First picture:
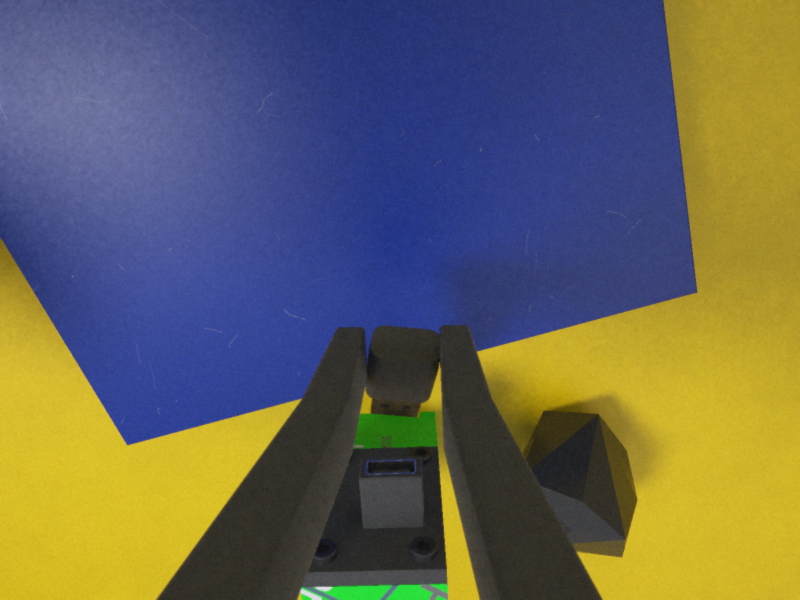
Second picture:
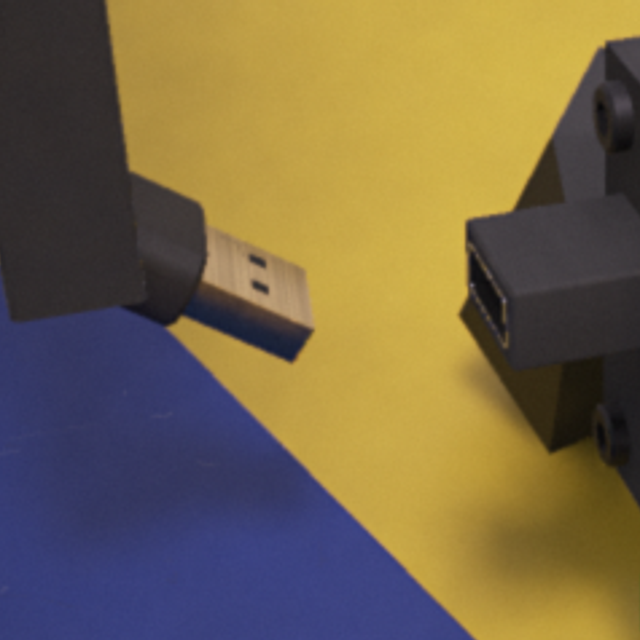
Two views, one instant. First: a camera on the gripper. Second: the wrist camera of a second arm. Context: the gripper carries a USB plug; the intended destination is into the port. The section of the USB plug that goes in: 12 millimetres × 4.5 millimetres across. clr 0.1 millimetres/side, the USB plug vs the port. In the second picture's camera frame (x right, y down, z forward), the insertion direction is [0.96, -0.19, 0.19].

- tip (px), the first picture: [394, 407]
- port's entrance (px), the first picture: [391, 466]
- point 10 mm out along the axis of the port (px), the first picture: [389, 434]
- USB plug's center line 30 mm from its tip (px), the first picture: [405, 347]
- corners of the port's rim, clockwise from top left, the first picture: [368, 461], [414, 460], [414, 472], [366, 473]
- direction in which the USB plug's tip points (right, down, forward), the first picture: [-0.10, 0.55, 0.83]
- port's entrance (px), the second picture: [487, 294]
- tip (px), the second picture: [301, 316]
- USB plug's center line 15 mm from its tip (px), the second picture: [158, 253]
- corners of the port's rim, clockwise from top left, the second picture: [469, 243], [504, 302], [506, 346], [471, 286]
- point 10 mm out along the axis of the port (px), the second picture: [387, 311]
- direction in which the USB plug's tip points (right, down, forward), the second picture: [0.85, 0.34, 0.40]
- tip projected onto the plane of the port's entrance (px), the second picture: [482, 285]
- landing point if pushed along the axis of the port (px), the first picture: [397, 466]
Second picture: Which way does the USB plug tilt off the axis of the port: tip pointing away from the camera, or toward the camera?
away
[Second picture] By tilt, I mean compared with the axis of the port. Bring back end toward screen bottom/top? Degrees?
Toward screen bottom, 32.2°
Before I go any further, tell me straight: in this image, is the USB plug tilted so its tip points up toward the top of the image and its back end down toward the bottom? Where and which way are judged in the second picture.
No
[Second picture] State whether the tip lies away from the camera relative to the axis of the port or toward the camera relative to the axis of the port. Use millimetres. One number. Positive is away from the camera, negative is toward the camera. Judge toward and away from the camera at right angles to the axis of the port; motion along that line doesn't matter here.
1.4
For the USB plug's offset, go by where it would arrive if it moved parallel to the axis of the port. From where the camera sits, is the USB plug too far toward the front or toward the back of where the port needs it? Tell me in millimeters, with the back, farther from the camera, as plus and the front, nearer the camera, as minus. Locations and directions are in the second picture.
+1.4 mm
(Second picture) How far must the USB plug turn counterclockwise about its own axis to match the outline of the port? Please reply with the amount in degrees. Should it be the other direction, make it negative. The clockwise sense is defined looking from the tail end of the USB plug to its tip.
1.6
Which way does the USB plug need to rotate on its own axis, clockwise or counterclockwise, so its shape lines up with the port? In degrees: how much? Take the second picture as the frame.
counterclockwise, 1.6°
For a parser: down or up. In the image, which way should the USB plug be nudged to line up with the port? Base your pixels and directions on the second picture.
down
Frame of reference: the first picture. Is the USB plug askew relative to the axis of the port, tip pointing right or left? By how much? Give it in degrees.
left, 5.5°
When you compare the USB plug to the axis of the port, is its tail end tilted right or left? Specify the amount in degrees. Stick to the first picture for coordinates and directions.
right, 5.5°
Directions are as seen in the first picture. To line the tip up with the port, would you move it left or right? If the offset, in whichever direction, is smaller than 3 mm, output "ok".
ok
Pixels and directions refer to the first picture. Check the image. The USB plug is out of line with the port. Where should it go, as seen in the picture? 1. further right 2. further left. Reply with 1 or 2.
2
